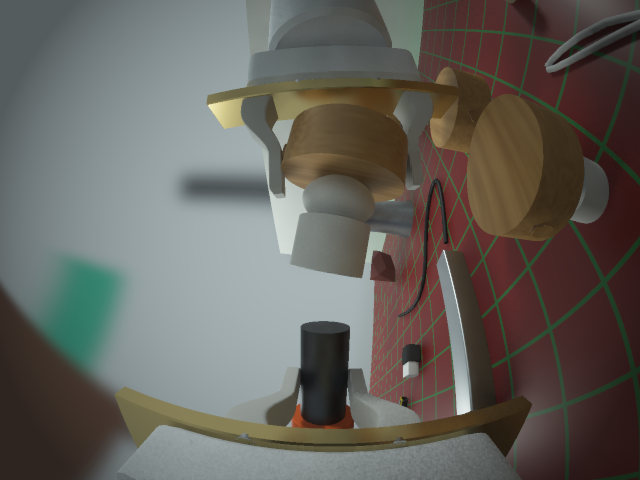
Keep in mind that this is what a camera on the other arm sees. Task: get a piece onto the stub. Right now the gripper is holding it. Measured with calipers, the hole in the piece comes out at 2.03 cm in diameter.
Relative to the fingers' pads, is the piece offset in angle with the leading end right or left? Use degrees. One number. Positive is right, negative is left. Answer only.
-15
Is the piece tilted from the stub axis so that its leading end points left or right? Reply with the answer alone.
Left
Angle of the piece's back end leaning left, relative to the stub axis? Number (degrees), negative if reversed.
-10
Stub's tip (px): (325, 326)
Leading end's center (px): (325, 271)
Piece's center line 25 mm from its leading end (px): (337, 207)
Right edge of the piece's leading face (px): (361, 278)
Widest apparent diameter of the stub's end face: 50 px
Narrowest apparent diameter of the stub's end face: 12 px
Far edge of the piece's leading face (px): (325, 271)
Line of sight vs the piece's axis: 89°
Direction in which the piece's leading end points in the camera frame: [-0.19, 0.98, -0.10]
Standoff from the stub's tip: 21 mm
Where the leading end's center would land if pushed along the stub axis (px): (324, 326)
